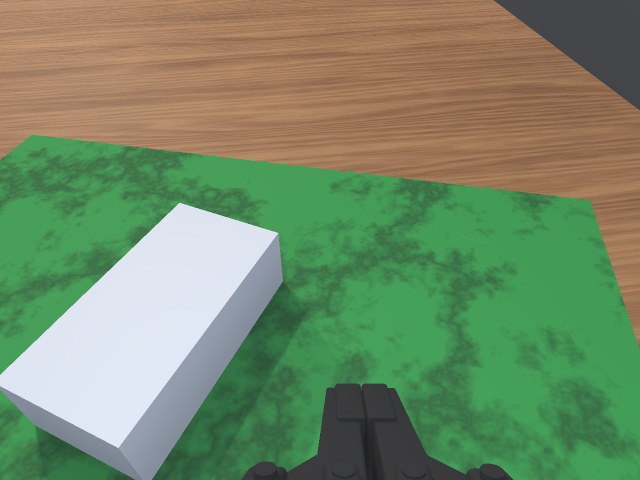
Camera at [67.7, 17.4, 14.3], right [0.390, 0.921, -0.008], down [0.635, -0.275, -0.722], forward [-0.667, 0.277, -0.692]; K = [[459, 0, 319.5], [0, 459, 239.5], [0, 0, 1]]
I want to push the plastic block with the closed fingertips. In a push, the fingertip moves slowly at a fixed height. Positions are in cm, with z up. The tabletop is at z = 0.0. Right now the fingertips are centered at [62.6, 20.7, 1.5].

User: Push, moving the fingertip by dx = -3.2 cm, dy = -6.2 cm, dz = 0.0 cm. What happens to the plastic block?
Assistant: It slides, and turns clockwise by about 30° (seen from above).
